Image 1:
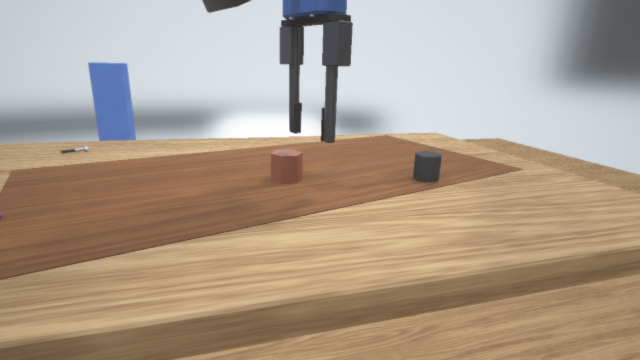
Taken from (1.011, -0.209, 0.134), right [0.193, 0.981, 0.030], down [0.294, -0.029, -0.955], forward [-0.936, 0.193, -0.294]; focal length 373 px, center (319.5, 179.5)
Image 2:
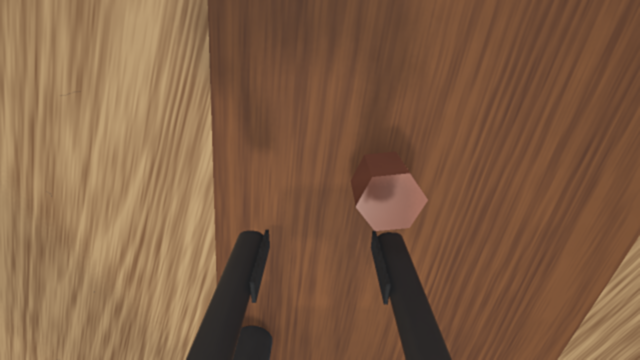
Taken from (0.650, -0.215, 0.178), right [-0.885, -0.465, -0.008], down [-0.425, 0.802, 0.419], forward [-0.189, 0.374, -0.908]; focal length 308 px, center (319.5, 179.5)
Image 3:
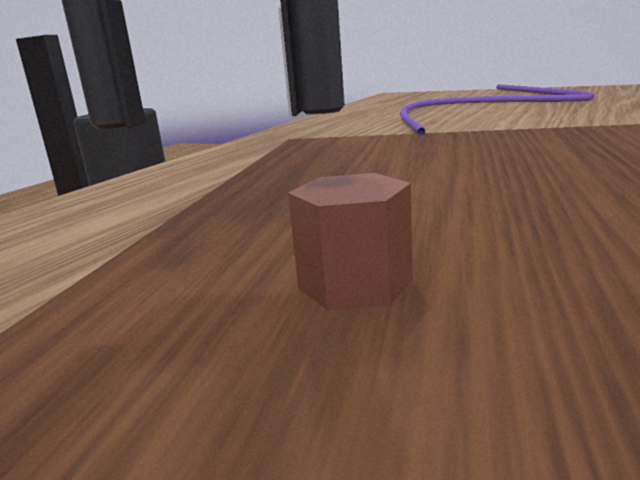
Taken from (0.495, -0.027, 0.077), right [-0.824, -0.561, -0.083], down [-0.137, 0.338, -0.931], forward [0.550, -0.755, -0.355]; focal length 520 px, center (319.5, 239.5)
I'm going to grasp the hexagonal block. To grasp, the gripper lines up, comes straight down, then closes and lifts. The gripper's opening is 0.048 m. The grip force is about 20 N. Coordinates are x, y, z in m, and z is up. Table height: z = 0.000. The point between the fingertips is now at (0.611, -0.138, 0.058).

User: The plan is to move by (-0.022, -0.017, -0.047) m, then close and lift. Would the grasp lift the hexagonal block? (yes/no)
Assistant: no

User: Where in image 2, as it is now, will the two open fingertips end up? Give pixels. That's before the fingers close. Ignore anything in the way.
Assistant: (326, 185) and (406, 186)

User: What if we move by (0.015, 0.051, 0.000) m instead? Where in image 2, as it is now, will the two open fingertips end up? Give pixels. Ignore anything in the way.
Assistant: (204, 298) and (295, 299)

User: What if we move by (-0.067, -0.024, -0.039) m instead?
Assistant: (398, 213) and (479, 214)
